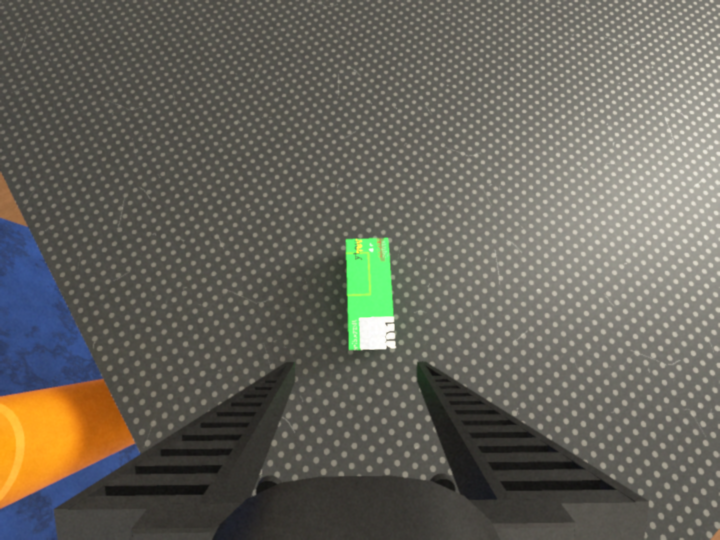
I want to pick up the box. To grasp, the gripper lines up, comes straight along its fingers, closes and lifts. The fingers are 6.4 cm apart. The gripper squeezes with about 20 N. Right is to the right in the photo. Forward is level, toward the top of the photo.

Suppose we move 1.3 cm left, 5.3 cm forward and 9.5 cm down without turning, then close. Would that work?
No

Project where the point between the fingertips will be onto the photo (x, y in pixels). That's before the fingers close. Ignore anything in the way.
(342, 295)

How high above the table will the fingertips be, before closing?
2.0 cm

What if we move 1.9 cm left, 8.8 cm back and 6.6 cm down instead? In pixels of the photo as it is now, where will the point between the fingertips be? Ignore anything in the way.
(328, 493)

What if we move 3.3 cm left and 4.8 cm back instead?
(287, 475)
